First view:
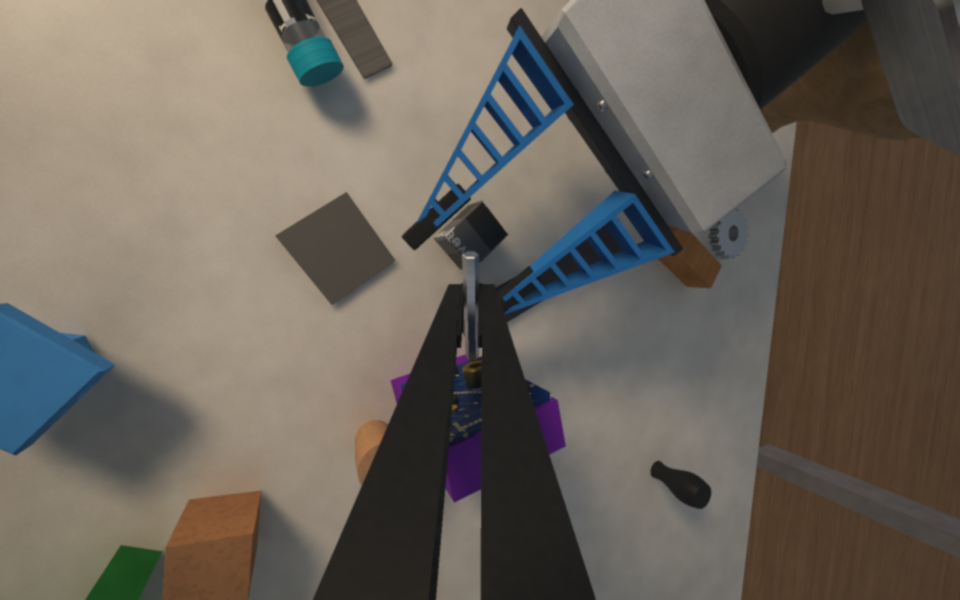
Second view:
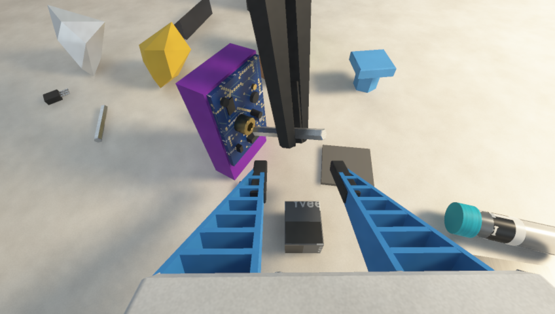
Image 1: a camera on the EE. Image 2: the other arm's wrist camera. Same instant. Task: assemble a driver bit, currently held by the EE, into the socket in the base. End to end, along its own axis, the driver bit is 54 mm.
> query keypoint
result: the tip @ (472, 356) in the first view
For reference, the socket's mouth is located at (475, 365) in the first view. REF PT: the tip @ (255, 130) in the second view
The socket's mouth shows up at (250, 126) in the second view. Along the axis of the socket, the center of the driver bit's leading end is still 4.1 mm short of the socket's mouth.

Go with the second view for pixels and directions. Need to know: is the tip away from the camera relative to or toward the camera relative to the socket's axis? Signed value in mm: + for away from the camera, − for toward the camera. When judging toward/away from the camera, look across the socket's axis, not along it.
1

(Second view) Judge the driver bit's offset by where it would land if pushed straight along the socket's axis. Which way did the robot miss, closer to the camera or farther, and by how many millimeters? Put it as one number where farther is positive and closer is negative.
+1 mm

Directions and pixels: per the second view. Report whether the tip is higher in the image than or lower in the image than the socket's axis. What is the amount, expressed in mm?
lower, 1 mm

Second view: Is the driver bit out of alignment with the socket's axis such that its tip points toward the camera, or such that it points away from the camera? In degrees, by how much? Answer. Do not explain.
away, 20°

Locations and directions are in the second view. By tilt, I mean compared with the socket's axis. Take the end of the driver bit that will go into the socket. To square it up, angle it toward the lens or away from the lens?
Toward the lens

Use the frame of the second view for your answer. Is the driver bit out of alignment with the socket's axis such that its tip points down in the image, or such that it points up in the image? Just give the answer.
down

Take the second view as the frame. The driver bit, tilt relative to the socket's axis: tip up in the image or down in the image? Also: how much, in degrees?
down, 14°
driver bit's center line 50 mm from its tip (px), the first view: (470, 262)
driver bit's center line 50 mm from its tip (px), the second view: (317, 134)
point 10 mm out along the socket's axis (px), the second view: (262, 132)
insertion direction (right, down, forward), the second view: [-0.86, -0.39, 0.33]
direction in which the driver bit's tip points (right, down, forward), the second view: [-0.76, -0.11, 0.64]
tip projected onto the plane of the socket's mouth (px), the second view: (250, 128)
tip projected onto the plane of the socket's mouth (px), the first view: (474, 364)
